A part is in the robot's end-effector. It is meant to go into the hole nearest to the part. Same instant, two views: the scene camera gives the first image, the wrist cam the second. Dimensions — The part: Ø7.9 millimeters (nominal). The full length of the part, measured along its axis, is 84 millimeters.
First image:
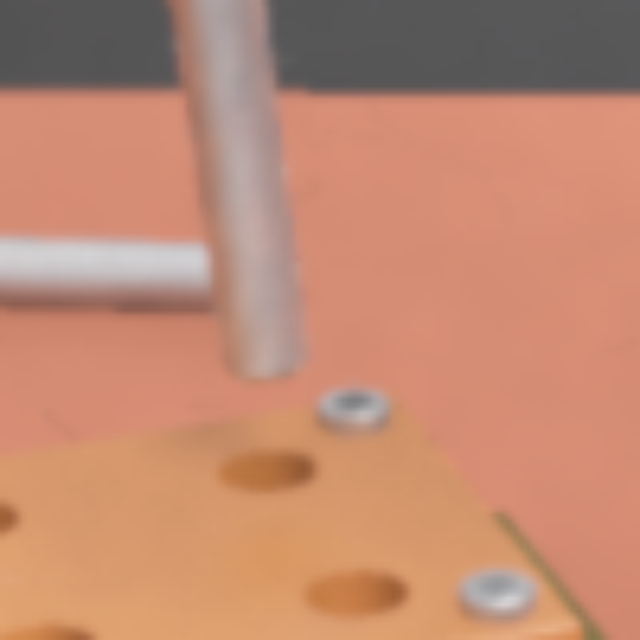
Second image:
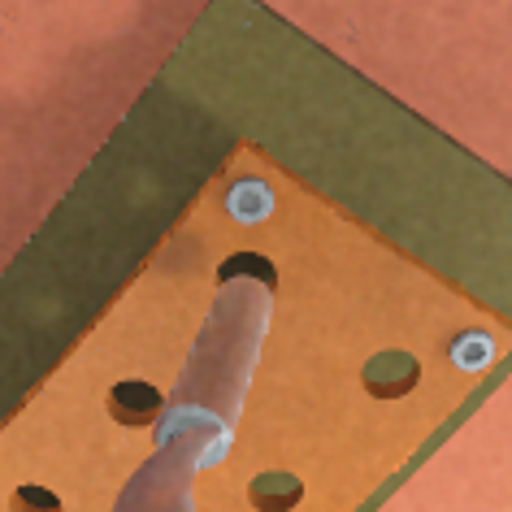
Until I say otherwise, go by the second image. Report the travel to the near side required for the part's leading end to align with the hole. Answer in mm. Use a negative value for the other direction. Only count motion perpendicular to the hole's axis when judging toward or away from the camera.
-1

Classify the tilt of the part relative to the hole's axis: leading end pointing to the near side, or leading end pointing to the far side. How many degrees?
1.1° to the far side

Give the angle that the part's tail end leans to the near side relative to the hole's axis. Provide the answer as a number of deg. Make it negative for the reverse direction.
1.1

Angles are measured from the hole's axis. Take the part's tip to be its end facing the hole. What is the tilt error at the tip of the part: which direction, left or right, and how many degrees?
Right, 6.6°

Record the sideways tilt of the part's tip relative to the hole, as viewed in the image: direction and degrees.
Right, 6.6°
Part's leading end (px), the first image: (268, 370)
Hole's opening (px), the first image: (267, 471)
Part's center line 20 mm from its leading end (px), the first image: (238, 152)
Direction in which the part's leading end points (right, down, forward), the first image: [0.10, 0.93, 0.36]
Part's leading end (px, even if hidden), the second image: (244, 300)
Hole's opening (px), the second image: (246, 279)
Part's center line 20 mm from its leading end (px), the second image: (219, 366)
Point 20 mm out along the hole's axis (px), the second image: (241, 341)
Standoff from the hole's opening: 9 mm
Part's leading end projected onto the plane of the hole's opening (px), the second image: (246, 274)
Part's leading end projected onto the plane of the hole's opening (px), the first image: (274, 467)

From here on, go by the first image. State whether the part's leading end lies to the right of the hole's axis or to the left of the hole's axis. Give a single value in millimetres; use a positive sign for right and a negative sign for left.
1
